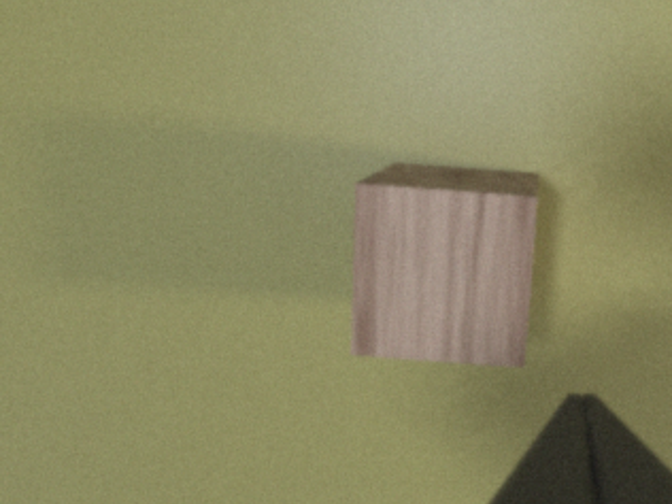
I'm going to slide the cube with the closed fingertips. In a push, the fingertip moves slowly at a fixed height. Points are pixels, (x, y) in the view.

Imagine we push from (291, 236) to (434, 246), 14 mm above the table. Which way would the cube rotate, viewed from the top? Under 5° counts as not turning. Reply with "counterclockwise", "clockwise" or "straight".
straight

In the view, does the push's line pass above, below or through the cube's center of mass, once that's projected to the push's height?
Through it

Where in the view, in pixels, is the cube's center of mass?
(453, 255)

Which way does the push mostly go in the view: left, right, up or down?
right
